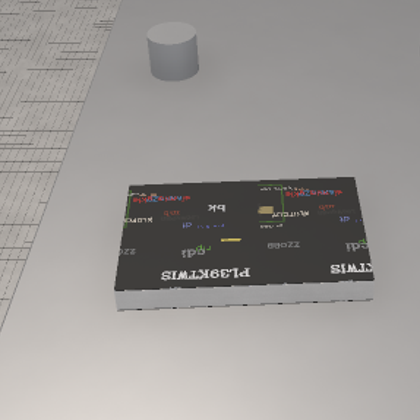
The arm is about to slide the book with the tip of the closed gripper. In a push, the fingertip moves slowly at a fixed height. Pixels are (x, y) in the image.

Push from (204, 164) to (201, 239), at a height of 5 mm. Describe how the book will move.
It slides, and turns counterclockwise by about 20° (seen from above).
